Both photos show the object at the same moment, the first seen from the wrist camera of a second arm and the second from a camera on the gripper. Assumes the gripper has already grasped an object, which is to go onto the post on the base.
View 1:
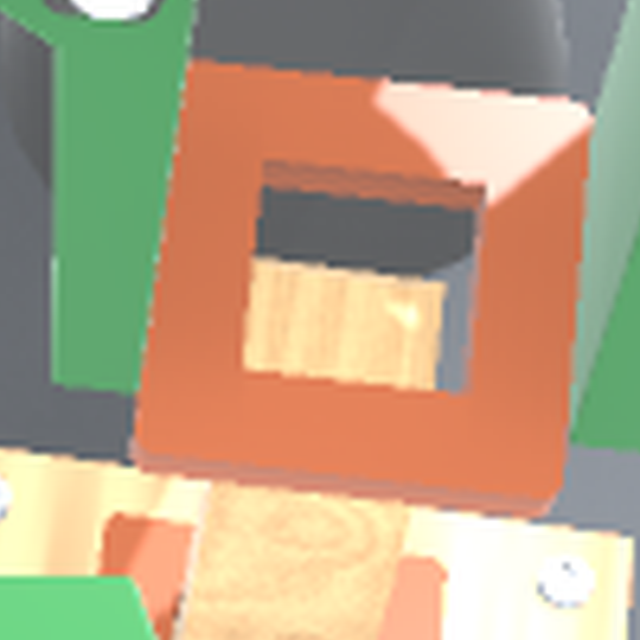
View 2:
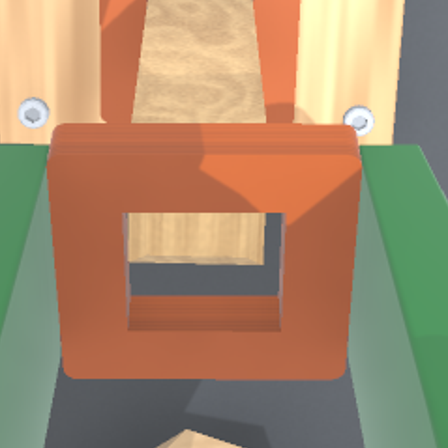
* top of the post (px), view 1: (337, 340)
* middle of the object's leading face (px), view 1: (357, 300)
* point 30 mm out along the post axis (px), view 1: (391, 103)
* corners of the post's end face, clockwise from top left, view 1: (271, 268), (417, 288), (404, 414), (256, 394)
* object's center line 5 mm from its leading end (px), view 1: (364, 276)
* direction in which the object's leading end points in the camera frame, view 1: [0.05, 0.31, 0.95]
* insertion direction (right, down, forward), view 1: [0.02, 0.50, 0.87]
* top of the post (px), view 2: (197, 212)
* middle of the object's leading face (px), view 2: (204, 239)
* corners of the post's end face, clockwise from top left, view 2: (147, 165), (249, 168), (245, 257), (146, 255)
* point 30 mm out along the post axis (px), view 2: (195, 380)
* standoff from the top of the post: 5.7 mm
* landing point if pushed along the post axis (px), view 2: (204, 212)
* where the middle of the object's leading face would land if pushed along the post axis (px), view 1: (347, 342)

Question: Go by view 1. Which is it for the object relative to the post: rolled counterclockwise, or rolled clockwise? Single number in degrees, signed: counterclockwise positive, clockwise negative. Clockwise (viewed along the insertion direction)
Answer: +1

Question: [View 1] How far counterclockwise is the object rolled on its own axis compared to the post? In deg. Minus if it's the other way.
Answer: +1

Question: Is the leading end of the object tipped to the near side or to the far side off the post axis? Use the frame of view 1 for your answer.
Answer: far side

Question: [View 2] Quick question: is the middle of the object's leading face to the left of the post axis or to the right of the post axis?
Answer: right

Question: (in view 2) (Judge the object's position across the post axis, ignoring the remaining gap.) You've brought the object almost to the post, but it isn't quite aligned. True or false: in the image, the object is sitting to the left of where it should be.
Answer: False
